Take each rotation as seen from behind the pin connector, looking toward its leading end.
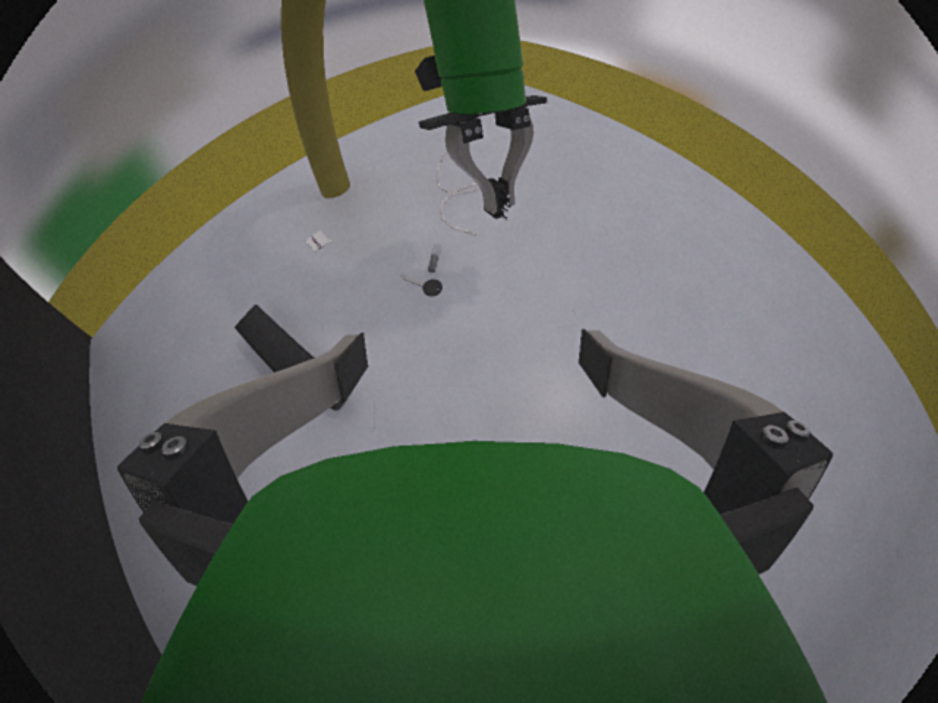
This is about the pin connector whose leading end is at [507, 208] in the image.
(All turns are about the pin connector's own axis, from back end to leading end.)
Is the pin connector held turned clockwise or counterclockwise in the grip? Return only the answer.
counterclockwise
